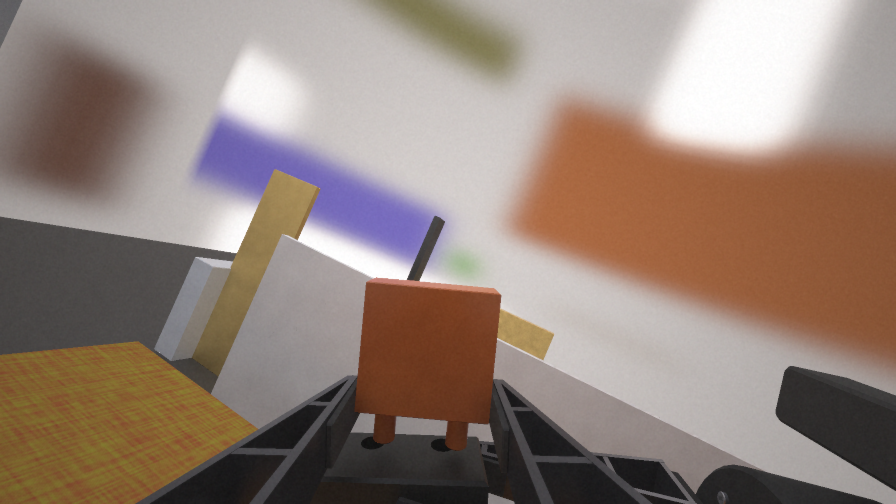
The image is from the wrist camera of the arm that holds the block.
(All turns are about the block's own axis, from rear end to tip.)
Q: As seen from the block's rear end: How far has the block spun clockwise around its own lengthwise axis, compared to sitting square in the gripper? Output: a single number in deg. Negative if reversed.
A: 0.0
